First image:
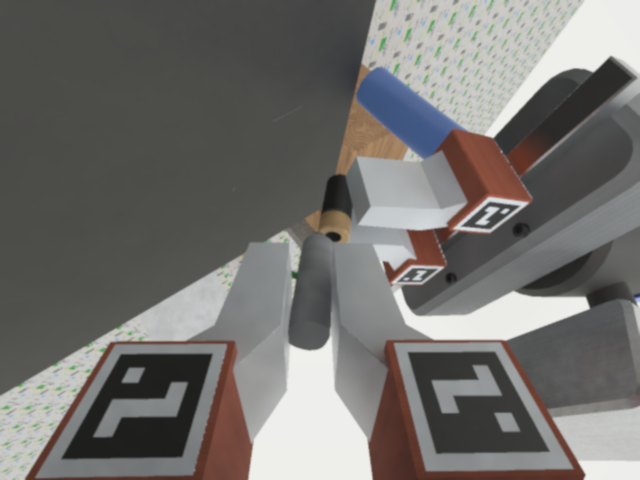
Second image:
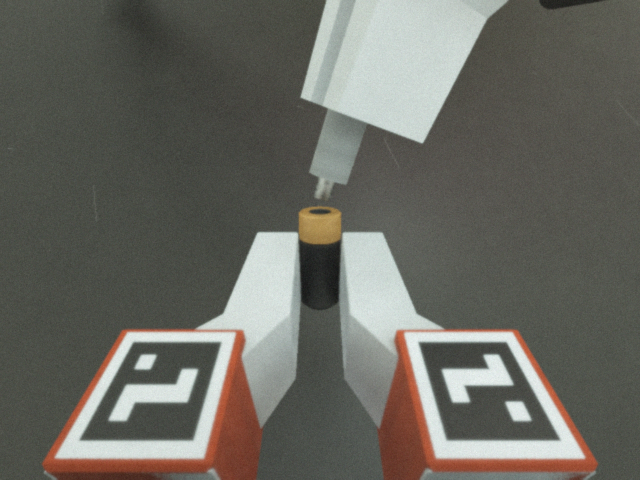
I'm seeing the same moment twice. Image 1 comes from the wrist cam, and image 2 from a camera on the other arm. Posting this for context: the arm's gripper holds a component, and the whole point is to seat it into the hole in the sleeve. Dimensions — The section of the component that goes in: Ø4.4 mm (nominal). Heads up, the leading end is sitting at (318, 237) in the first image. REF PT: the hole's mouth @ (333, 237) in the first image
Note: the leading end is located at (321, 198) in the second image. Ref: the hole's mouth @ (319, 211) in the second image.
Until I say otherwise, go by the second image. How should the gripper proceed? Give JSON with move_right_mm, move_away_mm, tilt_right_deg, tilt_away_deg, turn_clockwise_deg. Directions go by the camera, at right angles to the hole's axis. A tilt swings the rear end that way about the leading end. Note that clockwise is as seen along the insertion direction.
{"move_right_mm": -0.3, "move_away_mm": -4.5, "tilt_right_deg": -17, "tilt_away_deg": -1, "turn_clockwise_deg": 0}
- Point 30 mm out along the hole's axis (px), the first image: (318, 333)
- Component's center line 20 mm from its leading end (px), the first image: (313, 284)
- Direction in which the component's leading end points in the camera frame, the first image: [0.05, -0.58, 0.81]
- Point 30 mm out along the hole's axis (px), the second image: (319, 65)
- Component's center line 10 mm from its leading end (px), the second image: (334, 157)
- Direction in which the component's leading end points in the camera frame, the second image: [-0.30, 0.90, 0.32]
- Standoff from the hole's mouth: 2.1 mm
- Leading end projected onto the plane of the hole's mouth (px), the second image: (321, 206)
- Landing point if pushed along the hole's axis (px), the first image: (319, 231)
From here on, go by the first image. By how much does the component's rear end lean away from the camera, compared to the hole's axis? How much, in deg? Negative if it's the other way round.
-17
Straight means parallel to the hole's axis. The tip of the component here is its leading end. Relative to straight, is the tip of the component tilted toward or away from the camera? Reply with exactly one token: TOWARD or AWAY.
AWAY
